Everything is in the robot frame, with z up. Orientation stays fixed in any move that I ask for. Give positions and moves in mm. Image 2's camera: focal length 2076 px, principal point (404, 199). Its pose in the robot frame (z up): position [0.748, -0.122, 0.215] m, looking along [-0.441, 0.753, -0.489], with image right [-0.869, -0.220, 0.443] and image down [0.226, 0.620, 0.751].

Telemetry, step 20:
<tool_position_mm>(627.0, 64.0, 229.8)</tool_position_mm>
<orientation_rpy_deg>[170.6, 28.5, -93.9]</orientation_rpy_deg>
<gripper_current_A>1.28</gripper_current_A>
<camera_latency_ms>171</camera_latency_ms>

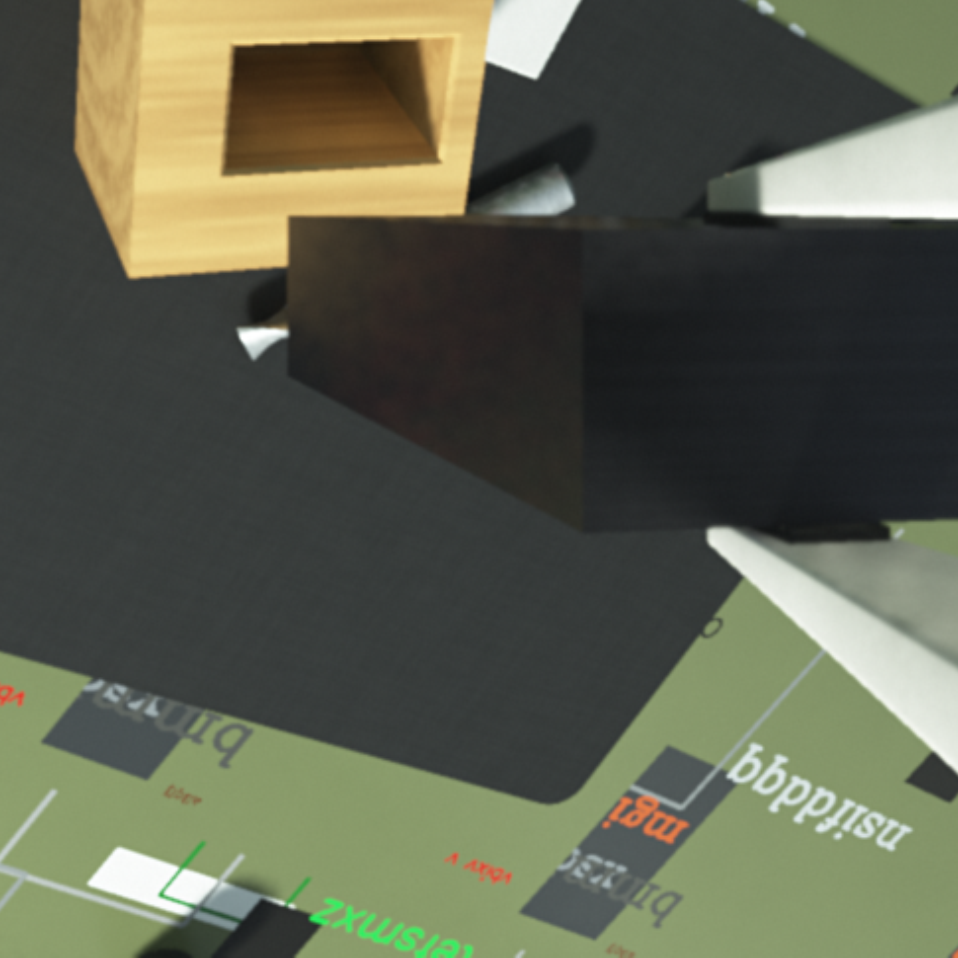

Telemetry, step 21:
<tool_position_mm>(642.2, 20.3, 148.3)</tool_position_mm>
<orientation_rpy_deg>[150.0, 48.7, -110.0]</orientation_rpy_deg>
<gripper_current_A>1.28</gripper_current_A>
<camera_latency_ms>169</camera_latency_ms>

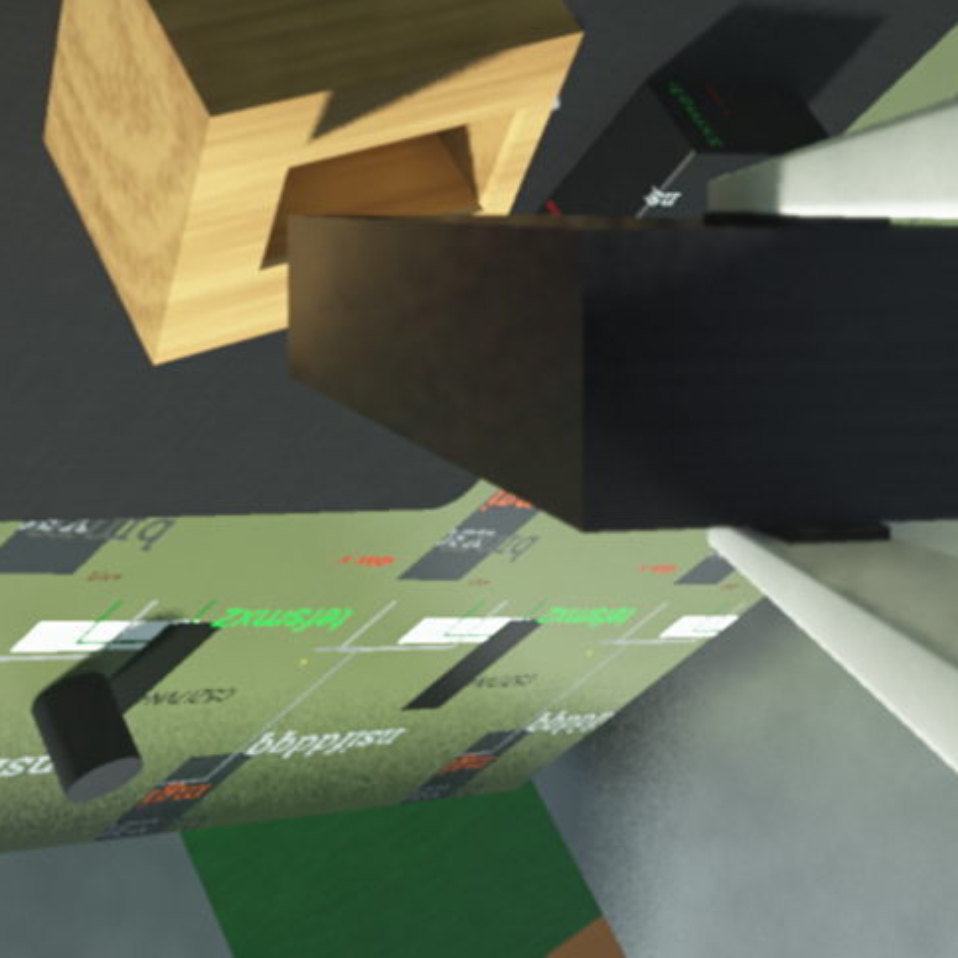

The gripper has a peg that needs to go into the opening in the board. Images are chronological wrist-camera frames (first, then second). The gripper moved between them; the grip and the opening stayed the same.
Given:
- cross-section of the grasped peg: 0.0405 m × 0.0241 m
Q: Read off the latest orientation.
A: [150.0, 48.7, -110.0]
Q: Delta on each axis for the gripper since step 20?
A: (15.2, -43.7, -81.5)
